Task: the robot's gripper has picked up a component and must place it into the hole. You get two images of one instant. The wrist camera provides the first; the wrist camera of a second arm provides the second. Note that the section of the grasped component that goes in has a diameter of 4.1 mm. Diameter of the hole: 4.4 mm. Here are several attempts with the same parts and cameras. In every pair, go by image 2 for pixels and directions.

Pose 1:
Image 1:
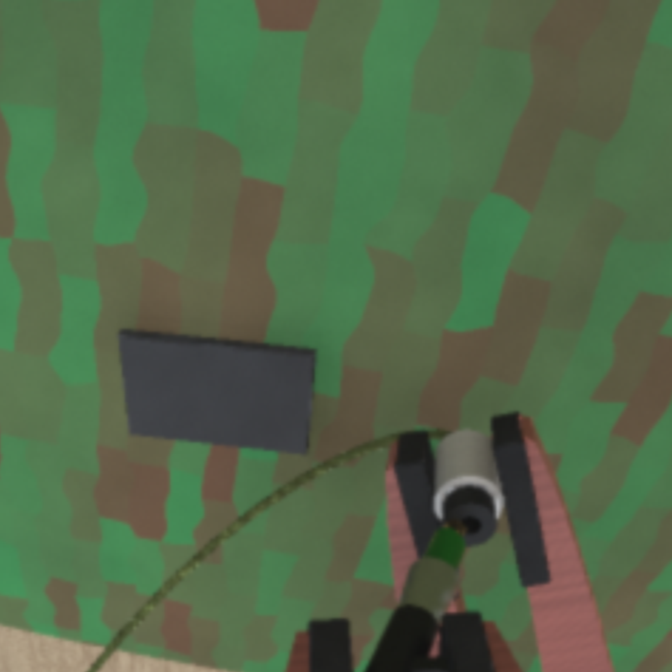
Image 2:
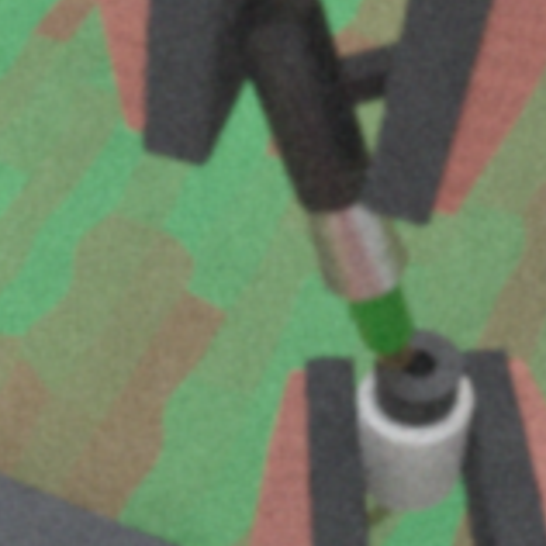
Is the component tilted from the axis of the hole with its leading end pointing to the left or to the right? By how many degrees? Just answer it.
Right, 15.4°
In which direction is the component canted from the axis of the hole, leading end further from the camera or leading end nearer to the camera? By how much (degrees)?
Nearer, 1.2°
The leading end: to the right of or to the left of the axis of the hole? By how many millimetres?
Left, 2.7 mm
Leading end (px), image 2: (396, 355)
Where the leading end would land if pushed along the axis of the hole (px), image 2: (396, 359)

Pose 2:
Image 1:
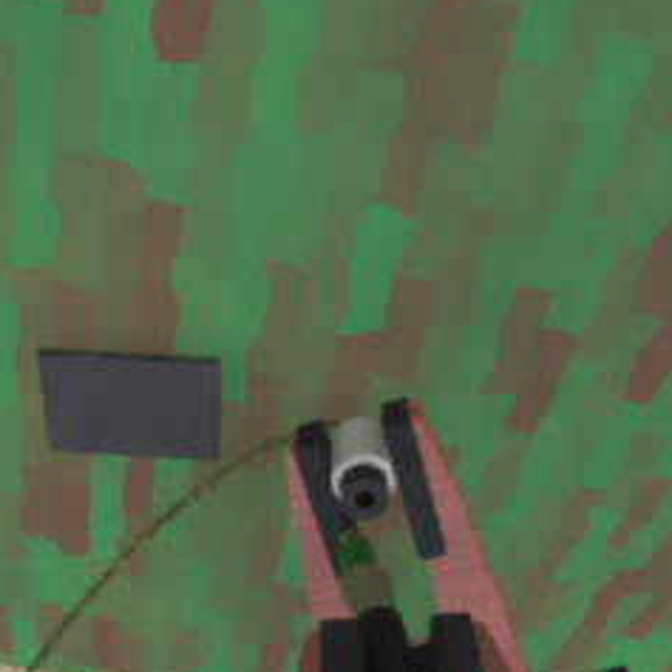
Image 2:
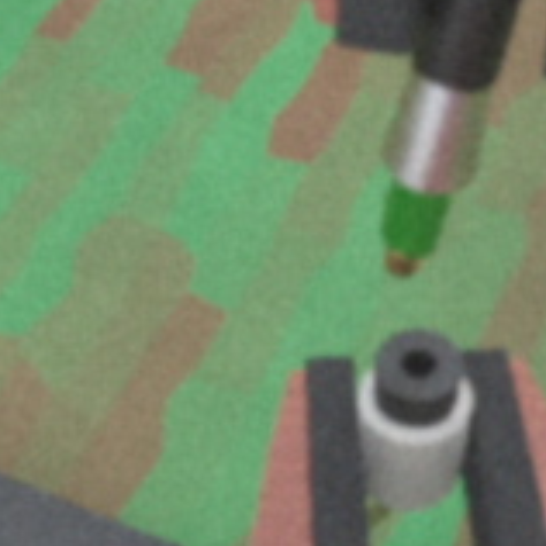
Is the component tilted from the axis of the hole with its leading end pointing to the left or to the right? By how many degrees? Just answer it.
Left, 8.0°
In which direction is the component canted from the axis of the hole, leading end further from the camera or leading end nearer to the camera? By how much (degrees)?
Nearer, 1.3°
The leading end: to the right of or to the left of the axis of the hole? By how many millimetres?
Left, 2.9 mm
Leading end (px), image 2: (400, 264)
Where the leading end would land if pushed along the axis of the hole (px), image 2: (395, 349)

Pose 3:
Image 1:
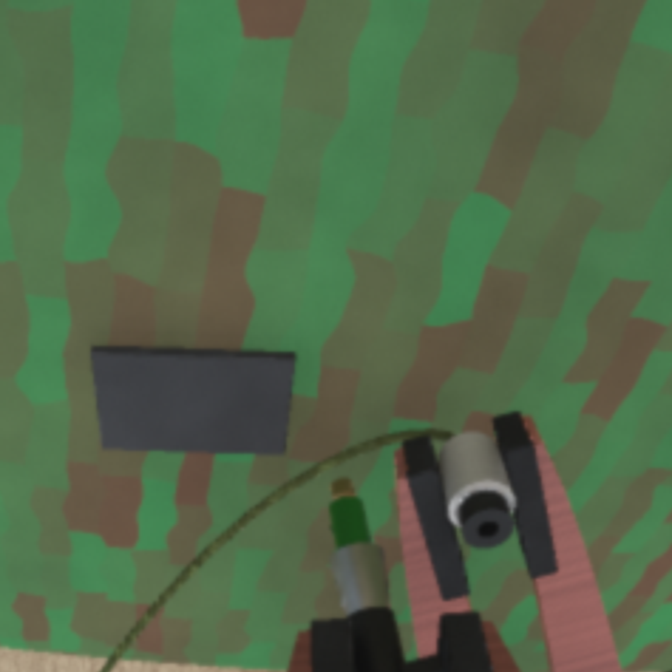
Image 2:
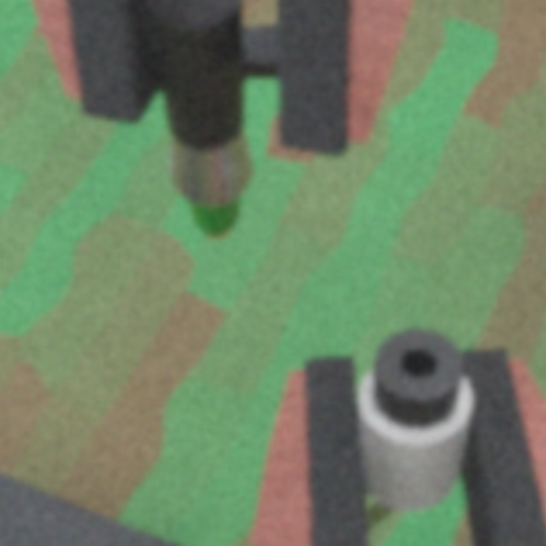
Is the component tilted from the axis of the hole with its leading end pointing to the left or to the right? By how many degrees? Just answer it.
Left, 2.3°
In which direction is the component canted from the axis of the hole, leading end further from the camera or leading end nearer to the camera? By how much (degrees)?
Further, 19.1°
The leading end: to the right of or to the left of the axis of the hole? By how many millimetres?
Left, 24.0 mm
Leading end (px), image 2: (217, 225)
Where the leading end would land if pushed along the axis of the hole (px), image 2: (218, 234)
